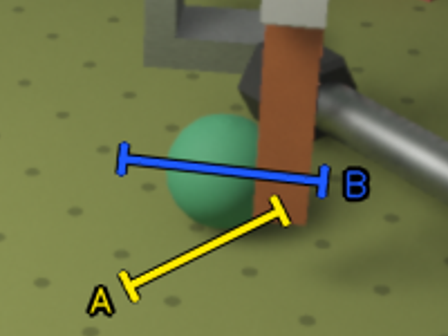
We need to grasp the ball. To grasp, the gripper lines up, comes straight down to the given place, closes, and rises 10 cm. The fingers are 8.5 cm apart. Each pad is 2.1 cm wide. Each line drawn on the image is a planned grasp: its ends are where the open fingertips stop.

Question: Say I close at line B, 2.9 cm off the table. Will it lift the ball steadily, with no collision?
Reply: Yes
